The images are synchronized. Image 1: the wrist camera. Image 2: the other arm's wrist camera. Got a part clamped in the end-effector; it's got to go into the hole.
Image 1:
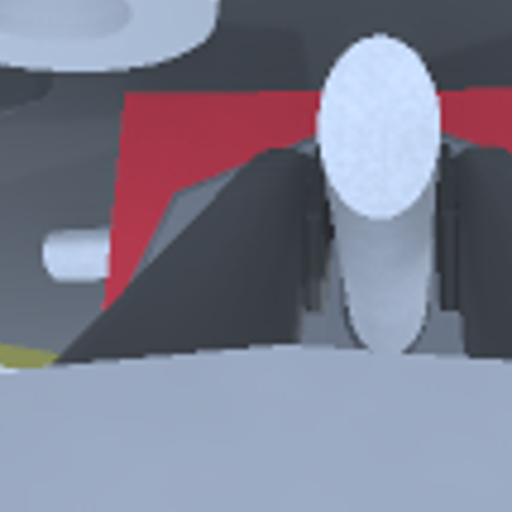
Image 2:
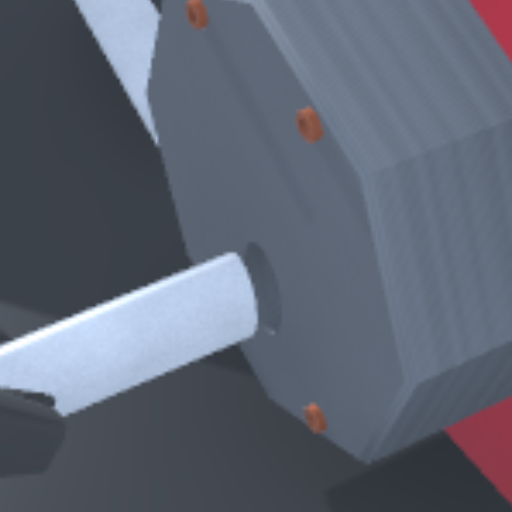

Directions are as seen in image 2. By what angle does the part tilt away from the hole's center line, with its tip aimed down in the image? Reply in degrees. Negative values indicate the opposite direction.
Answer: 0

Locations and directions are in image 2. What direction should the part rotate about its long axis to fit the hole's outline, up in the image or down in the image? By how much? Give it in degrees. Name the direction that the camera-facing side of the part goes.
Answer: 0°

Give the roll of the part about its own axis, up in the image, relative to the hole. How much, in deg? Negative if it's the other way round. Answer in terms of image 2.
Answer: 0
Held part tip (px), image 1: (387, 291)
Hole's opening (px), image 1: (385, 295)
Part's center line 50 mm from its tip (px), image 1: (381, 175)
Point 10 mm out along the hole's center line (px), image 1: (384, 277)
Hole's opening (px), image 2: (262, 288)
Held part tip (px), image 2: (240, 294)
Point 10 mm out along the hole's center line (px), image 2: (207, 311)
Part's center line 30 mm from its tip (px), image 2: (68, 366)
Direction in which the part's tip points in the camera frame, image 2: [0.83, -0.37, 0.42]
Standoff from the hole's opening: 4 mm
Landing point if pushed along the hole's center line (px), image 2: (261, 286)
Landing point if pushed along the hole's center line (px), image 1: (387, 297)

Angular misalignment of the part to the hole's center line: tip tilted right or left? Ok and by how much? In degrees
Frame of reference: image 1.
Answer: 0°
